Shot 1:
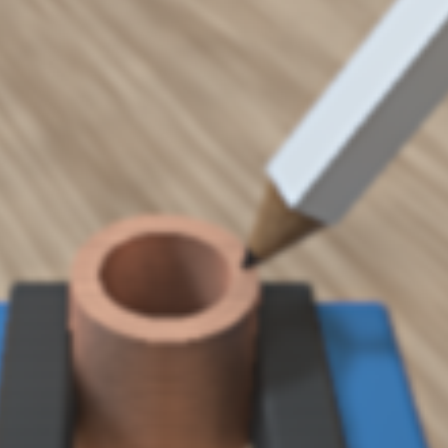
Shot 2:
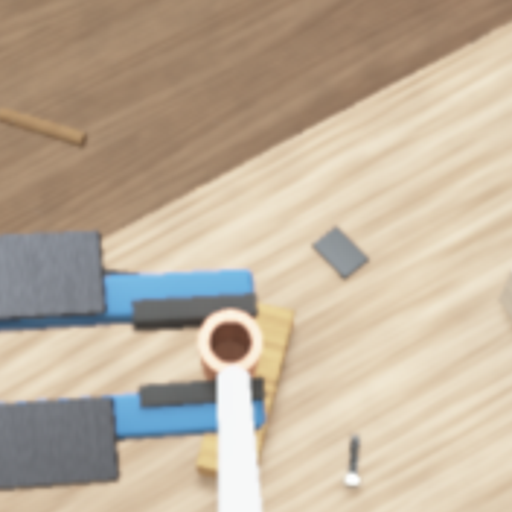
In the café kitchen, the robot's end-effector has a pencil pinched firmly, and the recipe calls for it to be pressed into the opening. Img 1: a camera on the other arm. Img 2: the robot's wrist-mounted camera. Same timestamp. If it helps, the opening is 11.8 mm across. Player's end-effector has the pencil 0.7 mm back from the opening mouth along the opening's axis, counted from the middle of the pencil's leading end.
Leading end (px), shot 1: (244, 268)
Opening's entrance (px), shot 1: (164, 274)
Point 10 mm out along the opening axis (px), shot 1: (166, 183)
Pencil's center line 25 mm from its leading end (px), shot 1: (412, 63)
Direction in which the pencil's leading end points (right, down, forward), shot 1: [-0.48, 0.71, 0.51]
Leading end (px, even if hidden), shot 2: (232, 367)
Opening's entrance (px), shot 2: (230, 341)
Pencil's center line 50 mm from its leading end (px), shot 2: (236, 444)
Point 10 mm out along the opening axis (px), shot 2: (230, 333)
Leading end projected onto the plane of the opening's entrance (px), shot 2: (232, 368)
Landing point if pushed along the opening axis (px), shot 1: (244, 273)
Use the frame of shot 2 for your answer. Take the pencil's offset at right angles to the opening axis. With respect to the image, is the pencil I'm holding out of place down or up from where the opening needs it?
down
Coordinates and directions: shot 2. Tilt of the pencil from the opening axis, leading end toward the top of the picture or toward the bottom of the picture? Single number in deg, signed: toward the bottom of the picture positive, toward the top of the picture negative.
-29
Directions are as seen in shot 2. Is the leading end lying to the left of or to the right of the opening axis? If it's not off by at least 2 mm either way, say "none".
none
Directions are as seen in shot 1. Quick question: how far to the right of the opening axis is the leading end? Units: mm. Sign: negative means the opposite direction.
7
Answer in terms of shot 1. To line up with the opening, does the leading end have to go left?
Yes
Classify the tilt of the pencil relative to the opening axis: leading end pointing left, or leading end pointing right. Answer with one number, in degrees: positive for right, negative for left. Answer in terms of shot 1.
-29
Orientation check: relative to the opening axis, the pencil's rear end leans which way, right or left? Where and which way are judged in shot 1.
Right
